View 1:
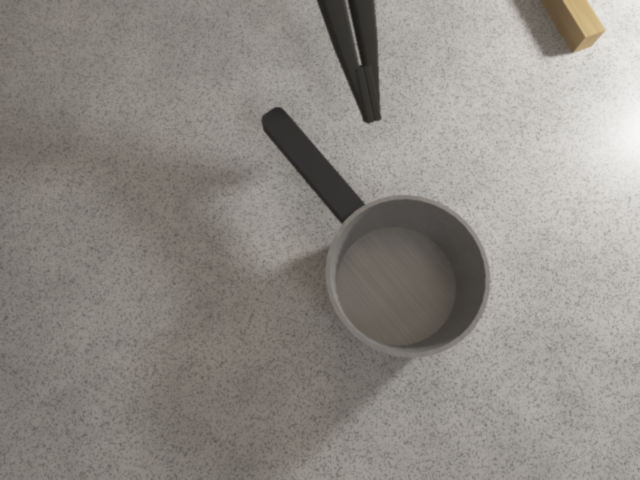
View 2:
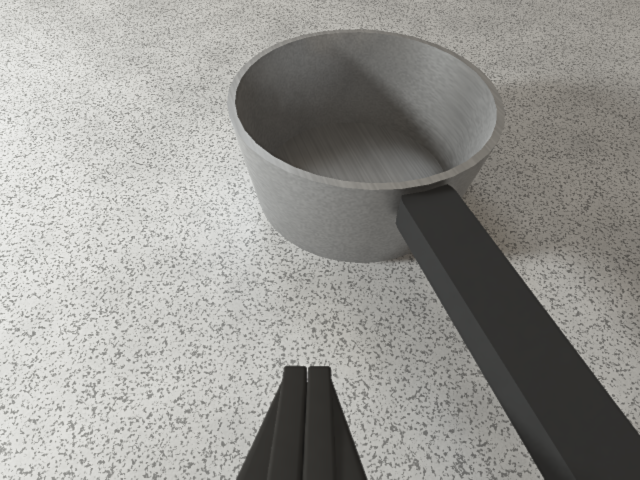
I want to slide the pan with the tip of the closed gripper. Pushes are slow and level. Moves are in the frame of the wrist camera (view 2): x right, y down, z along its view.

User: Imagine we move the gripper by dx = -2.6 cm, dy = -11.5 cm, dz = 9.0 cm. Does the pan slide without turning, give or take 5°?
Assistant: No.

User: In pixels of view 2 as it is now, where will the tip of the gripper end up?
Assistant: (260, 89)

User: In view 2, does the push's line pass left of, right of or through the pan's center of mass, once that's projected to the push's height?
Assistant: Left of it

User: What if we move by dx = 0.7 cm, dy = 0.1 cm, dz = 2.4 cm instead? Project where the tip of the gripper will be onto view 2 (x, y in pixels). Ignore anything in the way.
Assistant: (329, 363)
